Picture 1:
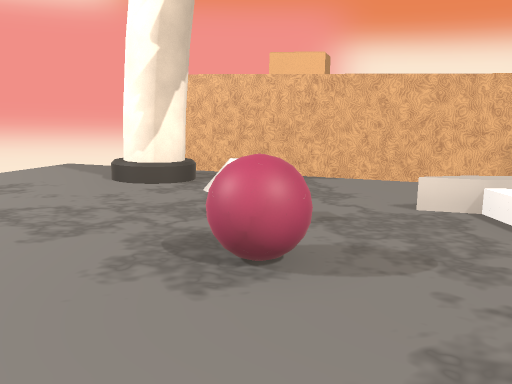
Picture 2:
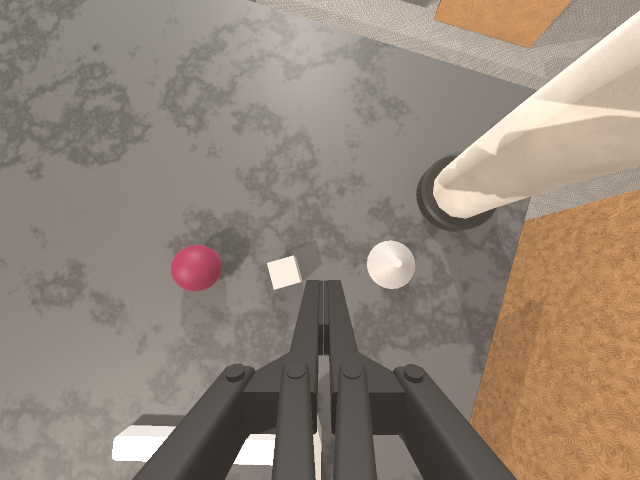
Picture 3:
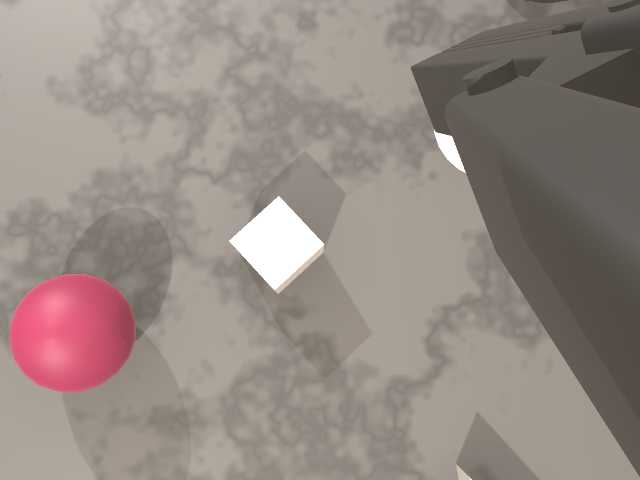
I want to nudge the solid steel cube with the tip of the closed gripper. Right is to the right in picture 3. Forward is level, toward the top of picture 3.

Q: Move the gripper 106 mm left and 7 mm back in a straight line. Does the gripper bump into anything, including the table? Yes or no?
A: No
